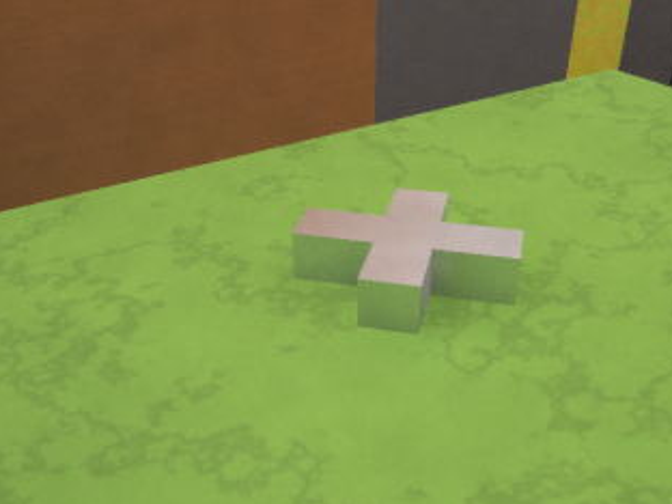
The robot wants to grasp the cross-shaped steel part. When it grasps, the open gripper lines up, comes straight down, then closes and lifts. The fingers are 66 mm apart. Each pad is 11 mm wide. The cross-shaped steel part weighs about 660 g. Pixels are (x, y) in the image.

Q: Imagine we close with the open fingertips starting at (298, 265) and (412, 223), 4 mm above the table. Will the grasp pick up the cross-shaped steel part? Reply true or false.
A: false
